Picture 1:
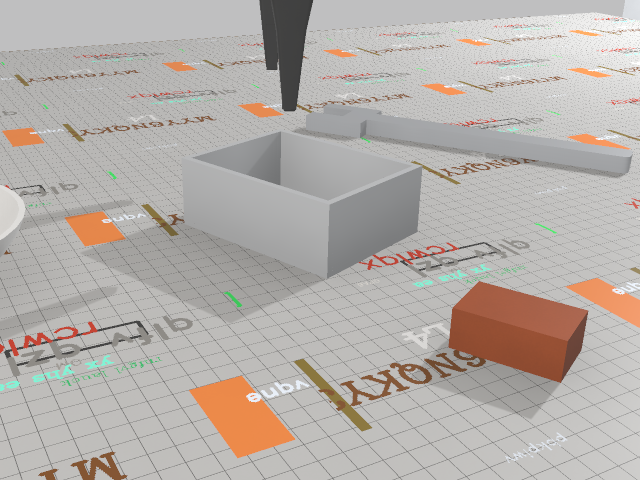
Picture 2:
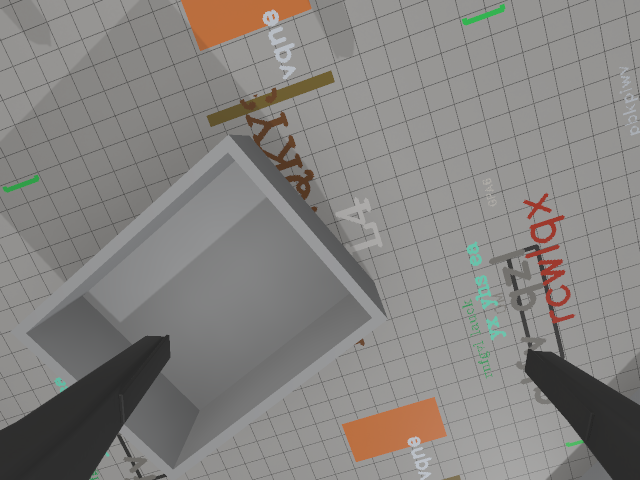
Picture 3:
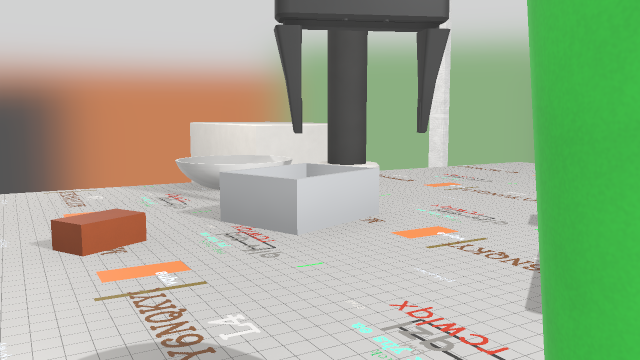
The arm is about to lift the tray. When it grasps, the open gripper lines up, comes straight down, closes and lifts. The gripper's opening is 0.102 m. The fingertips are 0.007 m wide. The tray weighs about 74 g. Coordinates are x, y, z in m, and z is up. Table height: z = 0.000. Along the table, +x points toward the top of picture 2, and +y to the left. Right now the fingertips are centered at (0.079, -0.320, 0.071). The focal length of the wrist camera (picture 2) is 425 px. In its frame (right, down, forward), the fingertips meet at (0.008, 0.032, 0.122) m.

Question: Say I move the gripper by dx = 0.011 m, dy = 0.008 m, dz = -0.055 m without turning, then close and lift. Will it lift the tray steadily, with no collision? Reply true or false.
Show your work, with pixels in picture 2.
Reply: Open fingertips: (194, 256) and (445, 266)
Their height above the table: 0.016 m
Way in: clear.
The fingers overlap it by 0.024 m from their tips.
Width at the pads: 0.012 m
Once gripped, the pads press on it head-on.
Weight: about 74 g
Center of mass: (215, 299), 0.057 m horizontally from the middle of where it's gripped
The pads can hold that.
Answer: true

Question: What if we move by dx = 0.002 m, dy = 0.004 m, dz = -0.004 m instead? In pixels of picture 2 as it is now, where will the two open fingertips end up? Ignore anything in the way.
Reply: (161, 334) and (507, 348)

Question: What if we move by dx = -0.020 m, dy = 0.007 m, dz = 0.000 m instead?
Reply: (151, 407) and (494, 420)
